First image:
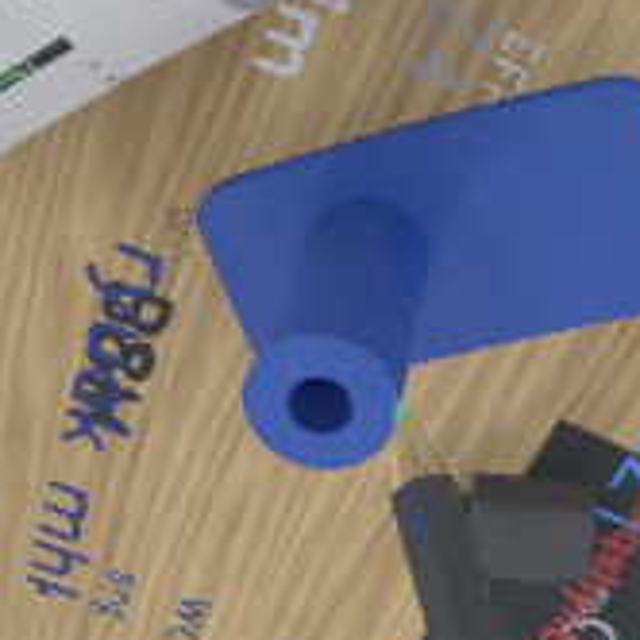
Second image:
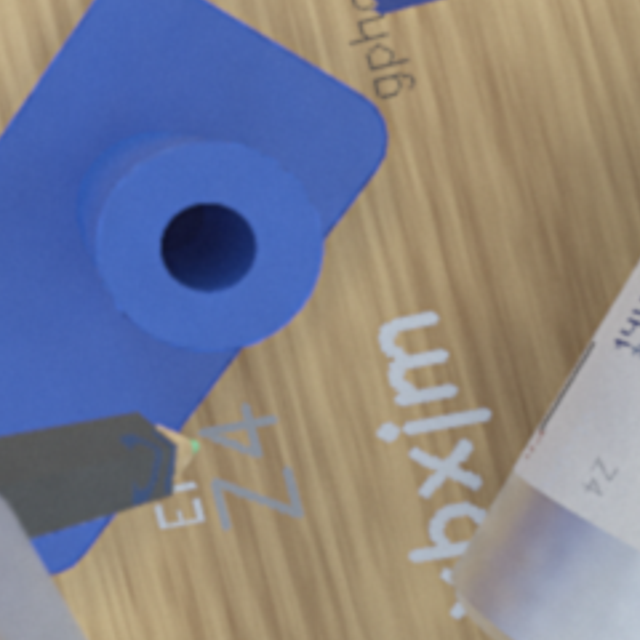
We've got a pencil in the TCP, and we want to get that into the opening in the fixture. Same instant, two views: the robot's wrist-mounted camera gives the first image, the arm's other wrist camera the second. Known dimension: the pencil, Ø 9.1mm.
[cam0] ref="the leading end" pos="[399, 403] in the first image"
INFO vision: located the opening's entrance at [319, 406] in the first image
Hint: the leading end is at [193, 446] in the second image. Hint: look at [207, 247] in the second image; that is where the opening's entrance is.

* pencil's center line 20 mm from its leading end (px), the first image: [437, 535]
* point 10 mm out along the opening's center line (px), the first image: [308, 443]
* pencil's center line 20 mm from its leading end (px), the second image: [103, 467]
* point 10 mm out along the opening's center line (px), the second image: [221, 257]
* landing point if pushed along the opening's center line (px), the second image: [173, 406]
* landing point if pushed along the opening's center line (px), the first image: [412, 337]
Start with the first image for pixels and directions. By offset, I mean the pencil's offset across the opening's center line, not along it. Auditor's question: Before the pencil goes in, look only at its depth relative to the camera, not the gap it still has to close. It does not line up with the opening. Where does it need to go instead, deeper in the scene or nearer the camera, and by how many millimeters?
Deeper in the scene, 15.0 mm
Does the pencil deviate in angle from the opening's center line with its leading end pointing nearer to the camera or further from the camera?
nearer
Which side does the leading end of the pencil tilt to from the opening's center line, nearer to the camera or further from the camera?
nearer
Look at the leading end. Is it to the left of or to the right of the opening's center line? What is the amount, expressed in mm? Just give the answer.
10.4 mm right
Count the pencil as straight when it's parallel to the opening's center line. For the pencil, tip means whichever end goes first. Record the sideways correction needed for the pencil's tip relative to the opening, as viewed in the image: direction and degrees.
Right, 23°
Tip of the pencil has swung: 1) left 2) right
1
